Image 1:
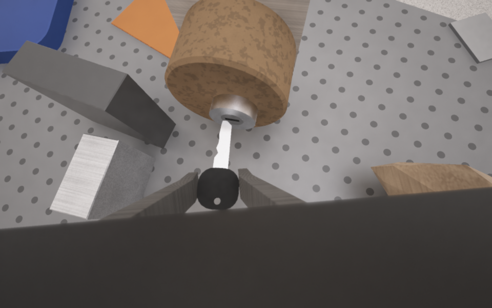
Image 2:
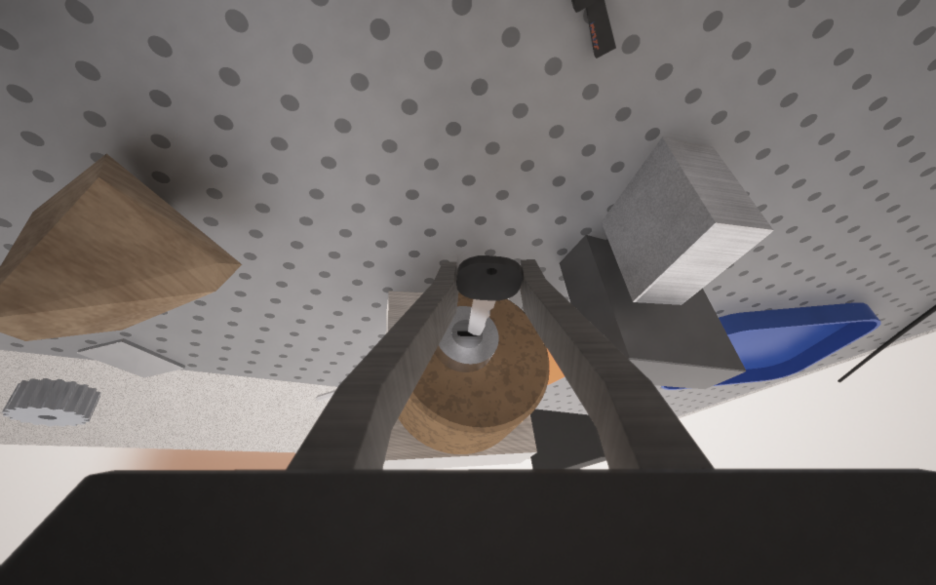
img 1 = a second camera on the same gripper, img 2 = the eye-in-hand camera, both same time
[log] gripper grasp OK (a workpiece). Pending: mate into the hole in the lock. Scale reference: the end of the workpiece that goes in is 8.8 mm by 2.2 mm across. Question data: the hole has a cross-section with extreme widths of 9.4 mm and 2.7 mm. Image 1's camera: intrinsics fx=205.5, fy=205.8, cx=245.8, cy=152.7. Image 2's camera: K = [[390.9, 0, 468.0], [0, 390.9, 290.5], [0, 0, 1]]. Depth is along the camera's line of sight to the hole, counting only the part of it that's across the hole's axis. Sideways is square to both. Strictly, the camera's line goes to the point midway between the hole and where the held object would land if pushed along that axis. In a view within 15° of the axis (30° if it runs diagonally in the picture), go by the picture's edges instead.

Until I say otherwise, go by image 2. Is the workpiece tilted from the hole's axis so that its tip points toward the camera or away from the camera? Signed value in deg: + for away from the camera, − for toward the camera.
5

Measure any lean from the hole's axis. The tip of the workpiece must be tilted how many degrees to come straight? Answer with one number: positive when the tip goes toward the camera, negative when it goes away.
+5°

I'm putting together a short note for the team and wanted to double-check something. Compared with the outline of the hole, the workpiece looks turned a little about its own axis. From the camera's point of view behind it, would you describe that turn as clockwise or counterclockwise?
Clockwise

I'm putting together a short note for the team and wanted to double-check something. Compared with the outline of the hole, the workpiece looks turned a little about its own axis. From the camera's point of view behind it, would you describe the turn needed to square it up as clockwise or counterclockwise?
Counterclockwise
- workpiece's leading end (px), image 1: (225, 121)
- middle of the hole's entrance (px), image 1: (232, 119)
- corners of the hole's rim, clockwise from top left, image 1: (224, 117), (239, 120), (239, 121), (225, 119)
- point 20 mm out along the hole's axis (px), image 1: (225, 149)
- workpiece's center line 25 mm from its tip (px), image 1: (221, 159)
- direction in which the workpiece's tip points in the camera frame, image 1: [0.06, -0.96, 0.28]
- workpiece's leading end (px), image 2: (477, 333)
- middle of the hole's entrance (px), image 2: (467, 333)
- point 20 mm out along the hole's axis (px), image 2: (477, 311)
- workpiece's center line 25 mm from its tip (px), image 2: (483, 304)
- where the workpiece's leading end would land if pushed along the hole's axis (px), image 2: (475, 335)
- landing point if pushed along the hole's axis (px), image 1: (225, 118)

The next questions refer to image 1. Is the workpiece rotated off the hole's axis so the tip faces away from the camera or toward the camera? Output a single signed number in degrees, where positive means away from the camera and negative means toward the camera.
3

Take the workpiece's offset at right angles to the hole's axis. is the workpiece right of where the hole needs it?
no

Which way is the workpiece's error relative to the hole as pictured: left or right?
Left
